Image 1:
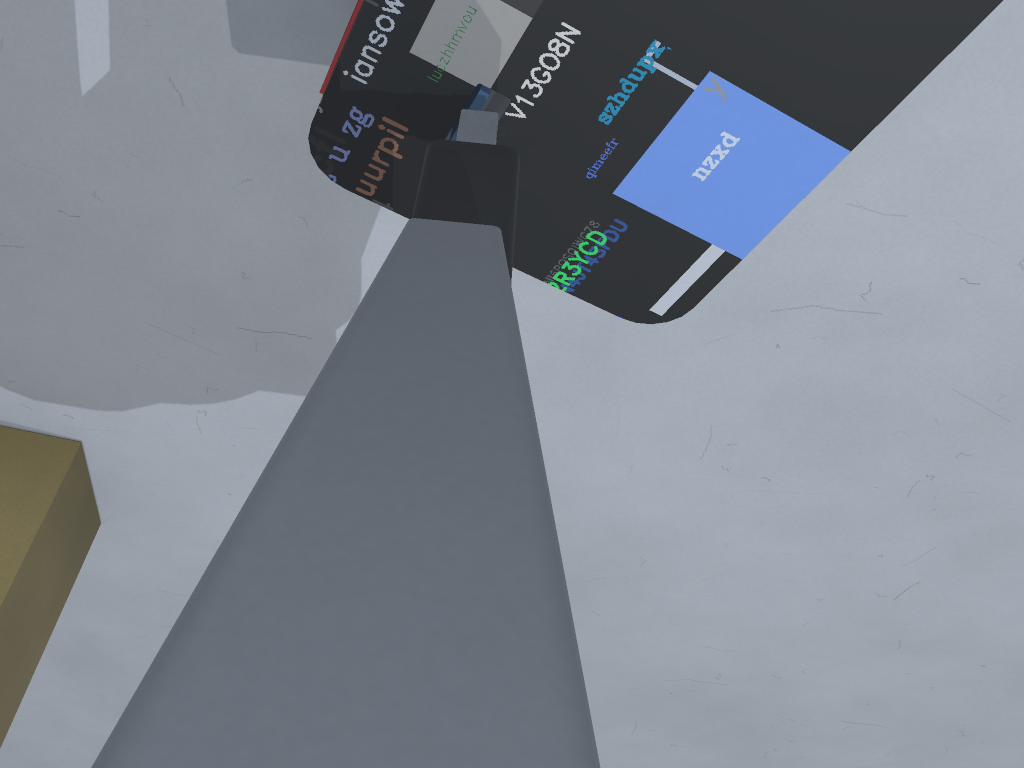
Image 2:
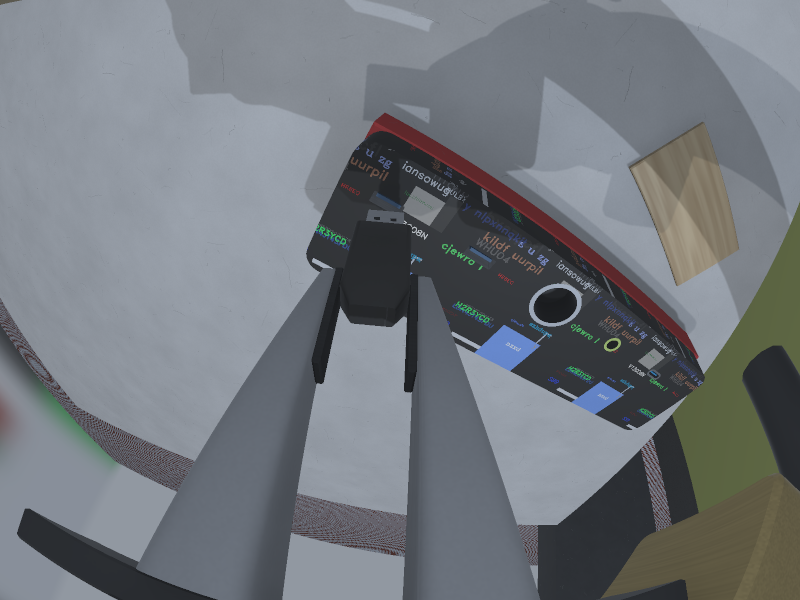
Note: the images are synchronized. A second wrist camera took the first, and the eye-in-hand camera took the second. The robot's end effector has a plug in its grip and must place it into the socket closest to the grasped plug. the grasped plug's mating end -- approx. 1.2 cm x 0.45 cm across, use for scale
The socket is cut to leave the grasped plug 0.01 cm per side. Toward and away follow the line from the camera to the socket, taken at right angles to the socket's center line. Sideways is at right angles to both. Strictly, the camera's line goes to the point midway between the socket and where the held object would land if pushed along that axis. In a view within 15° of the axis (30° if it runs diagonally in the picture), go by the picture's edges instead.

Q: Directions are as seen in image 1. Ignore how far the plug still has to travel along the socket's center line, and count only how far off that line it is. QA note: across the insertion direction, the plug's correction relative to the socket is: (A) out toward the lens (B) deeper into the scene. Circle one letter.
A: B
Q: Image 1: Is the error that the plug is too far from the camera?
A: No
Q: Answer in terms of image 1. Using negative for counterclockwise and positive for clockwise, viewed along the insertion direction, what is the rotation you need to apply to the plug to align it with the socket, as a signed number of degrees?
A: +23°
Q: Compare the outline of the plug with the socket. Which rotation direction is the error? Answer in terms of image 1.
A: Counterclockwise
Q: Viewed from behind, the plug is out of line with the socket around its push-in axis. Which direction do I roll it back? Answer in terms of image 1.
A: Clockwise
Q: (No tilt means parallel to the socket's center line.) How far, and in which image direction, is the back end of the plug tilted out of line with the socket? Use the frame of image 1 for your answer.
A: 2° to the right
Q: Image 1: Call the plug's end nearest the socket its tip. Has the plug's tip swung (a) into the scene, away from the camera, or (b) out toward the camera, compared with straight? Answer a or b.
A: a
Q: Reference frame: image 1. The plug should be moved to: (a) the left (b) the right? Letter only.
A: a
